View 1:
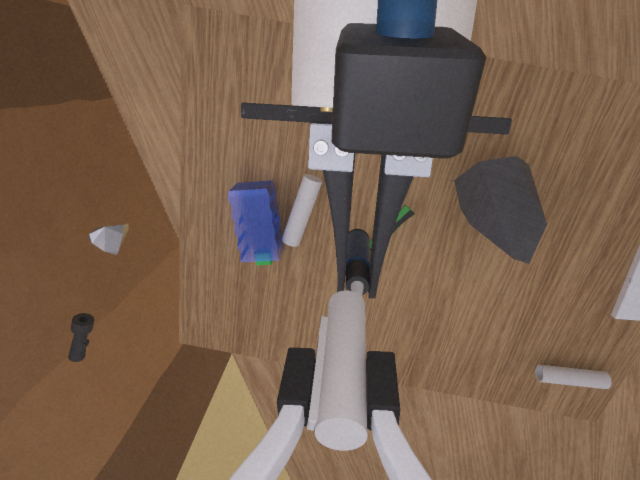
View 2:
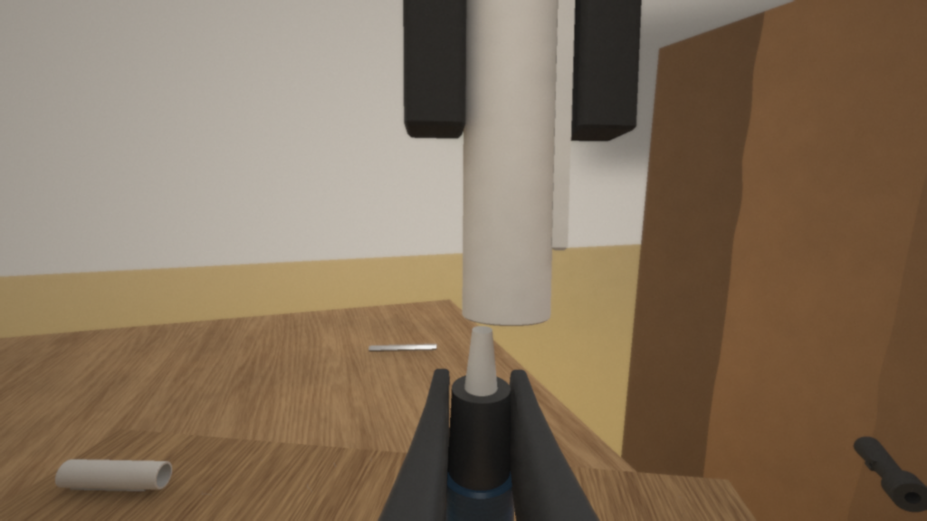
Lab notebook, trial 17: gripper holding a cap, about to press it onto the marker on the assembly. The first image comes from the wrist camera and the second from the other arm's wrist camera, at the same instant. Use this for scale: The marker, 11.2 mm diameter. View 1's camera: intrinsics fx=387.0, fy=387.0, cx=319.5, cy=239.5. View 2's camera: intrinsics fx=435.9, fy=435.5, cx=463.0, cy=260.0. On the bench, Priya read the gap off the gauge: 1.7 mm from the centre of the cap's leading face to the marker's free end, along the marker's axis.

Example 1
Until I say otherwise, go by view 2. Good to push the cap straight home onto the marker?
No. Swing the cap's rear end 8° toward the camera, pivoting on its leading end. Shift the cap 3.9 mm left and 2.3 mm toward the camera. Then push it straight on.
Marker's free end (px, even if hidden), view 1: (357, 299)
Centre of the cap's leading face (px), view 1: (346, 304)
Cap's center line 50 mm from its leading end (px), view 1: (341, 413)
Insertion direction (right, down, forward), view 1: [0.09, -0.38, 0.92]
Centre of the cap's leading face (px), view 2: (505, 316)
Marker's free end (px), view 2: (482, 329)
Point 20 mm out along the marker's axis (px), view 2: (485, 208)
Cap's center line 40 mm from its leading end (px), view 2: (509, 71)
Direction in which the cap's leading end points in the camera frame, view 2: [-0.01, 1.00, 0.09]
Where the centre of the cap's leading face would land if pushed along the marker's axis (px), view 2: (505, 325)
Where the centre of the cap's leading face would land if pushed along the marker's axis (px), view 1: (346, 302)
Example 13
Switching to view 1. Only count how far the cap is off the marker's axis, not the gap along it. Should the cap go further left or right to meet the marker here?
right
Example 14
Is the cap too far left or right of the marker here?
left
